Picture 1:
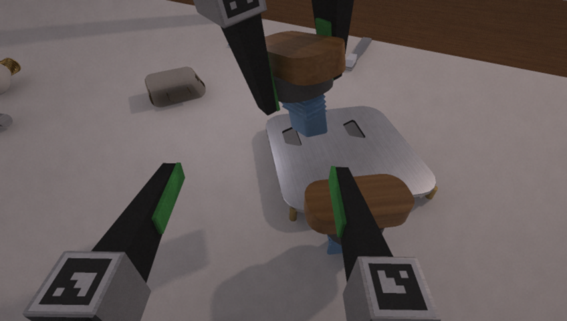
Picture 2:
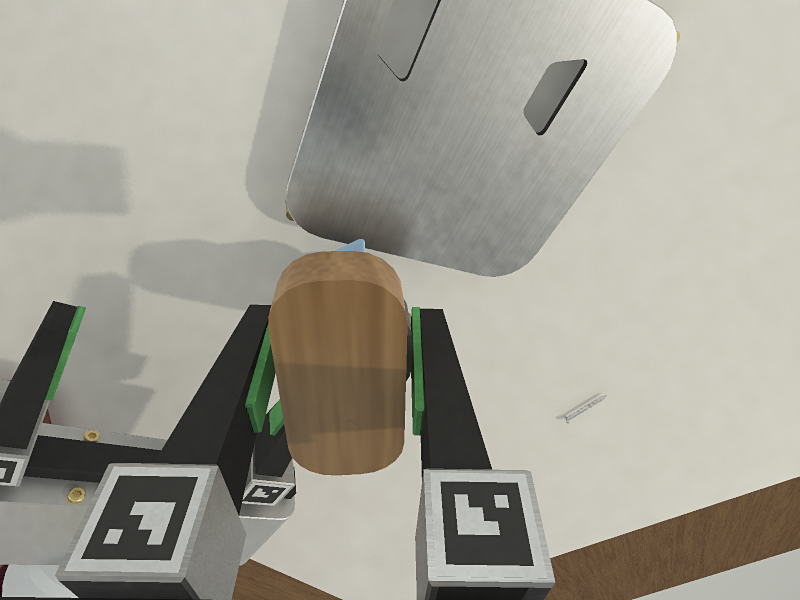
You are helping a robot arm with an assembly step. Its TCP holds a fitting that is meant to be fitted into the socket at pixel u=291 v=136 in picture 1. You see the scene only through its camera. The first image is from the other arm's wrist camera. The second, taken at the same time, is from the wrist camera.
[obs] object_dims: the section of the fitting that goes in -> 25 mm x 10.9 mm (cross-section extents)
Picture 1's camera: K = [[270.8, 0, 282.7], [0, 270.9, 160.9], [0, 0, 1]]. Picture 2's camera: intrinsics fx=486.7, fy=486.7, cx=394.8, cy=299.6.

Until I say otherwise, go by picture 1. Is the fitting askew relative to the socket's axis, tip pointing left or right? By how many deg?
Right, 11.2 degrees
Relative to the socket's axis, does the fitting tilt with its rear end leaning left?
Yes
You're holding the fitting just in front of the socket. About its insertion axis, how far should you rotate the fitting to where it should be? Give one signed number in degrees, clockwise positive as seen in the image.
+21.8°
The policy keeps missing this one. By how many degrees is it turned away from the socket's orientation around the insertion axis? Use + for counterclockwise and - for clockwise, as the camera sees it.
21.8°
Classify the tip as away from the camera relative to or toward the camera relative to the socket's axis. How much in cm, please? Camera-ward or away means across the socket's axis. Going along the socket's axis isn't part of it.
Toward, 5.5 cm
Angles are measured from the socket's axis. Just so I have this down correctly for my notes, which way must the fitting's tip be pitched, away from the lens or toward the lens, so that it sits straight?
Away
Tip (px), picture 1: [306, 128]
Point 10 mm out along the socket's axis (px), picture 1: [291, 126]
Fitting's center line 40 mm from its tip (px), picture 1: [294, 55]
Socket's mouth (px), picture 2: [405, 30]
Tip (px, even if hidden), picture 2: [346, 277]
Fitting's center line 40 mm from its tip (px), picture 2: [343, 371]
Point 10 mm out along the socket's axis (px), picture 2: [412, 40]
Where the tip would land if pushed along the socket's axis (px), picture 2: [332, 190]
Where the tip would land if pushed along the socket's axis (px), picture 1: [302, 186]
